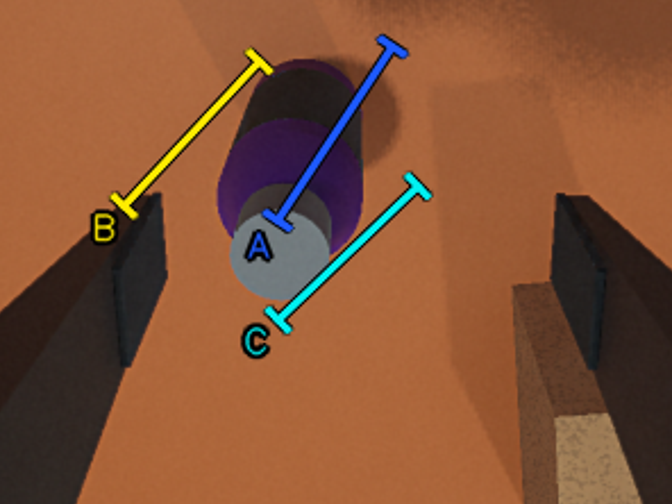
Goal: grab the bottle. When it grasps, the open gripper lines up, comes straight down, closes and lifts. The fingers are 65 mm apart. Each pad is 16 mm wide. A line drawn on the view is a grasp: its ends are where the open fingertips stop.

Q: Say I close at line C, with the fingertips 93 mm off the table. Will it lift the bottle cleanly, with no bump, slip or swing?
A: No.
